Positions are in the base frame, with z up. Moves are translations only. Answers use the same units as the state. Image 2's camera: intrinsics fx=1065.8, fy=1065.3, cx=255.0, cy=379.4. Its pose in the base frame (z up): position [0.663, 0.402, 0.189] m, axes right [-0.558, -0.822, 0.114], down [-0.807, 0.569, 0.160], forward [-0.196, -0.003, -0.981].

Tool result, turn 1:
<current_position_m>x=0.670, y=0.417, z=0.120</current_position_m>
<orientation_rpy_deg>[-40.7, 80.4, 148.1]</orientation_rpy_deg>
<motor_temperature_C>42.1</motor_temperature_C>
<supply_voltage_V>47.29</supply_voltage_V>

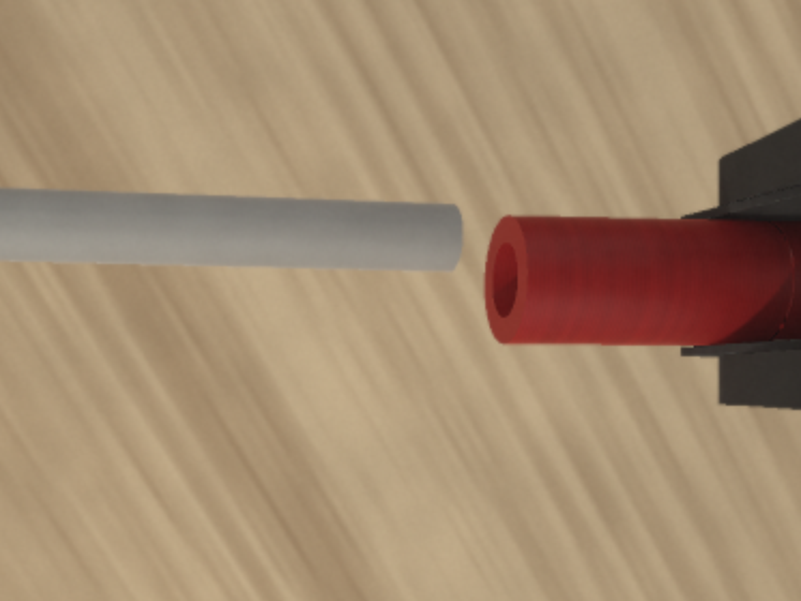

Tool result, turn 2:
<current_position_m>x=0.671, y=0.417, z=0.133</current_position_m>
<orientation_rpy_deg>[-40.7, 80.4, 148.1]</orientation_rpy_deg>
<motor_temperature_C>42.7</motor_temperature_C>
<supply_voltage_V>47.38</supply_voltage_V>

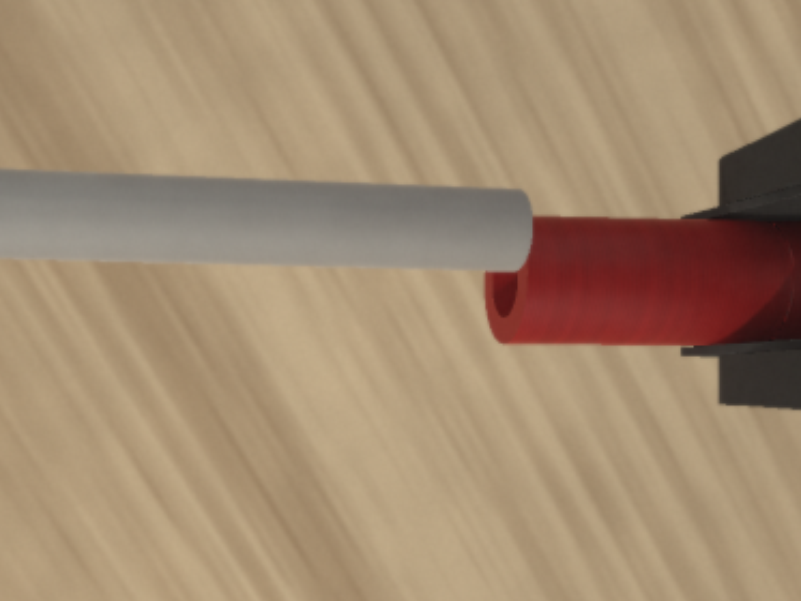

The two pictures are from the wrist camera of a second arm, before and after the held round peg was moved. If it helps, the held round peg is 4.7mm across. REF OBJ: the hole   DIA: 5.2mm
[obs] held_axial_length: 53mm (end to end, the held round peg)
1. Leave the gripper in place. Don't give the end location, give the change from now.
x=0.000, y=0.000, z=0.000
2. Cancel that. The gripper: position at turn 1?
x=0.670, y=0.417, z=0.120
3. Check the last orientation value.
[-40.7, 80.4, 148.1]
